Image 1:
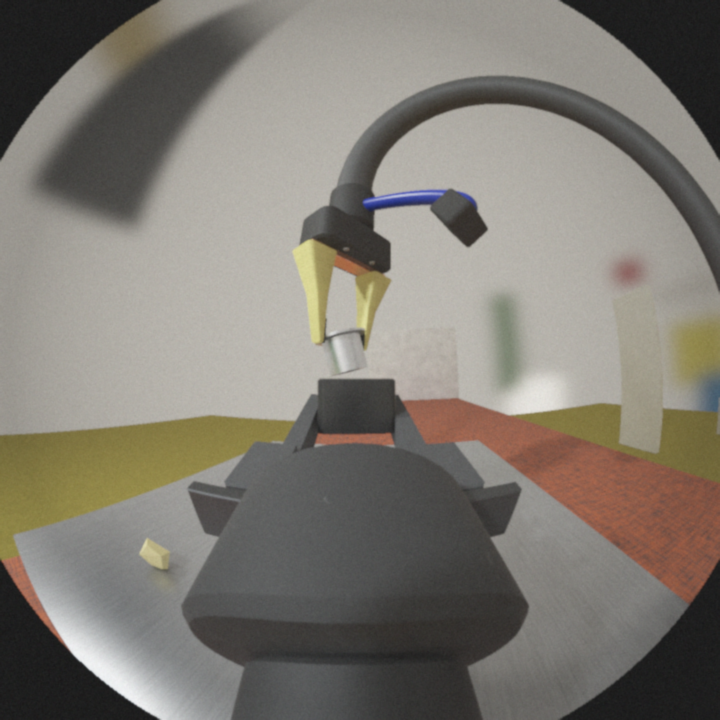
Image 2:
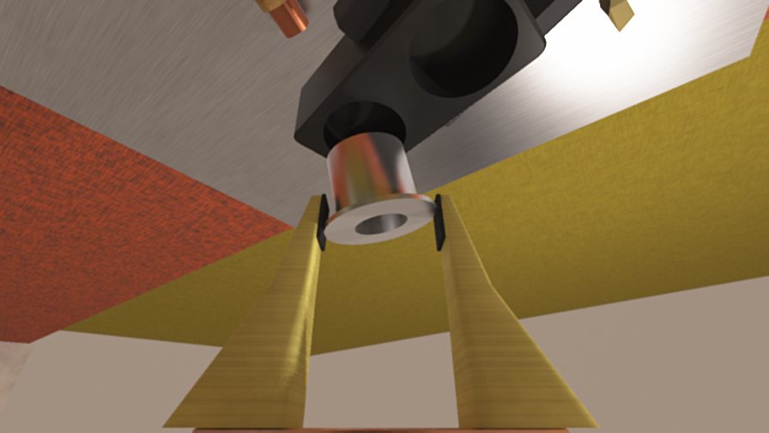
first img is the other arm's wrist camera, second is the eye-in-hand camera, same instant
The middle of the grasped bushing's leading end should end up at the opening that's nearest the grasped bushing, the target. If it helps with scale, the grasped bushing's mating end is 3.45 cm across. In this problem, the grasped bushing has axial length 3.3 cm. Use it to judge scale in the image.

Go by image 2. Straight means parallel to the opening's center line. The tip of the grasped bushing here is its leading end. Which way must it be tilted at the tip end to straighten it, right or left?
right
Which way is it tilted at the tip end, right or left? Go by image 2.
left
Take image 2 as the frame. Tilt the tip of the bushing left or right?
Right
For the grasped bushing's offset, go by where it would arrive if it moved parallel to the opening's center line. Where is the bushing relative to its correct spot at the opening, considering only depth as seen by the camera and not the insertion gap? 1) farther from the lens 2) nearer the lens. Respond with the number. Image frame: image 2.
1
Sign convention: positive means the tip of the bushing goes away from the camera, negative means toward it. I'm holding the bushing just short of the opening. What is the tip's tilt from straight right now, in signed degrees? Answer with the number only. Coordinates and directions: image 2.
-10
